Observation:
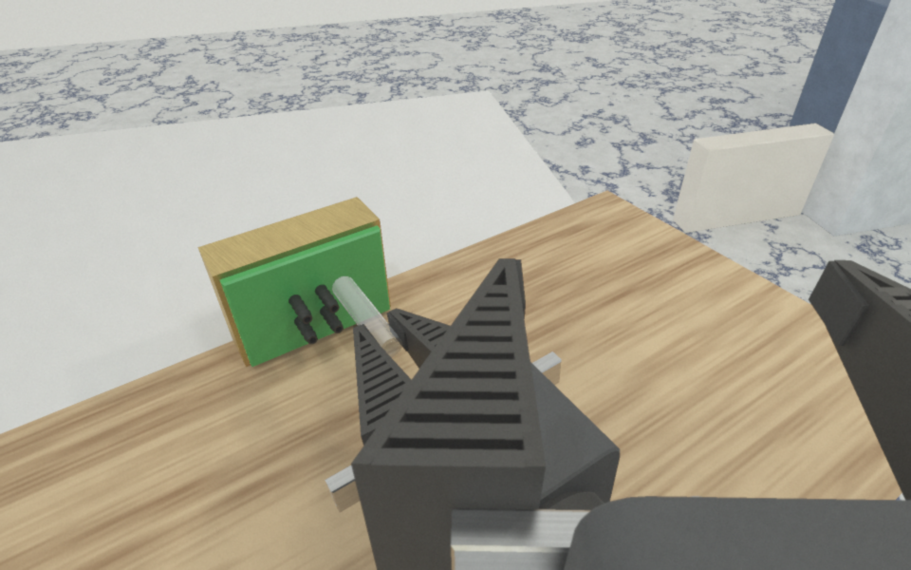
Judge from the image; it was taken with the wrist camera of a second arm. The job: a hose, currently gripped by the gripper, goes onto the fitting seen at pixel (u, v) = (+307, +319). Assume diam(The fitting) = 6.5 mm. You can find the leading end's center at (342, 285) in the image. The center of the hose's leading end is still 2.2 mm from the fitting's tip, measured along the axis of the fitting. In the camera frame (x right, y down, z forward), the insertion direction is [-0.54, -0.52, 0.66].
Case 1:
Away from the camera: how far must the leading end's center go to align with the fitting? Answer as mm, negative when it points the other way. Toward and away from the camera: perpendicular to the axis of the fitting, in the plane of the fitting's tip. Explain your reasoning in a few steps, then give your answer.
Leading end at (342, 285), fitting at (307, 319)
Gap along the axis ≈ 2.2 mm
Pushed straight on, it lands at (340, 283)
Its miss has a component of 11.4 px closer to the camera
Scale that way ≈ 1.58 px/mm
Offset = 11.4 / 1.58 = 7.2 mm
So: 7.2

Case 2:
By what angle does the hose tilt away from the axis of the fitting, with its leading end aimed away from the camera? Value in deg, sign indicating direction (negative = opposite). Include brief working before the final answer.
If it were straight, the hose would be seen about 41° from end-on
It's seen about 41° from end-on
Its rear end leans 41 - 41 = 0°
So: 0

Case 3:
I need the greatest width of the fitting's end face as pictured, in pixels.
11

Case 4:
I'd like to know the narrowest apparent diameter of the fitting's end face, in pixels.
8

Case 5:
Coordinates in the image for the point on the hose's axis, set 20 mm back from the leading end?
(360, 308)

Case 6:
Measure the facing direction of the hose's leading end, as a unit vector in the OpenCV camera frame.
[-0.54, -0.52, 0.66]

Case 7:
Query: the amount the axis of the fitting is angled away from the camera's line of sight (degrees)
42

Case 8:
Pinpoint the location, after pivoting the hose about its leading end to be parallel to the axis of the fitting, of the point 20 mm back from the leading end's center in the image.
(360, 308)

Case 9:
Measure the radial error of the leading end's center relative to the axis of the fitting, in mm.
23.6
